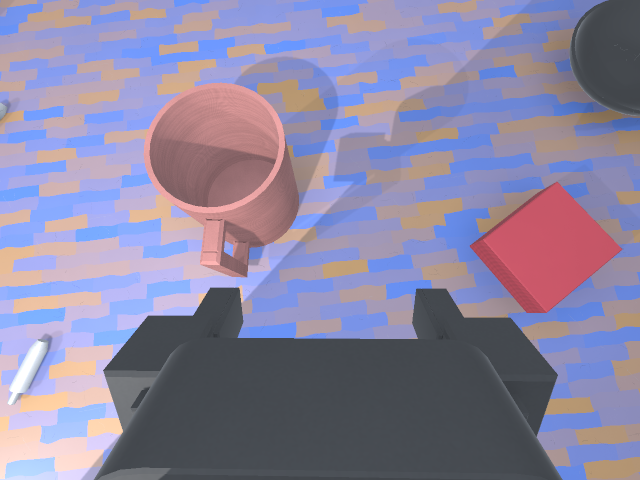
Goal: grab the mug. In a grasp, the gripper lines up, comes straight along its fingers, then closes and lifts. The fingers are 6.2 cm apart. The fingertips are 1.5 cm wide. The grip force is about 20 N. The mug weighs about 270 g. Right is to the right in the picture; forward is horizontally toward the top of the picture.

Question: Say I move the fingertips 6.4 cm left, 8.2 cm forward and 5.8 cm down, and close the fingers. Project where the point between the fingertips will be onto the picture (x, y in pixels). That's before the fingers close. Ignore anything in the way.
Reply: (216, 164)

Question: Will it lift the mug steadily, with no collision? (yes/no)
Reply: no
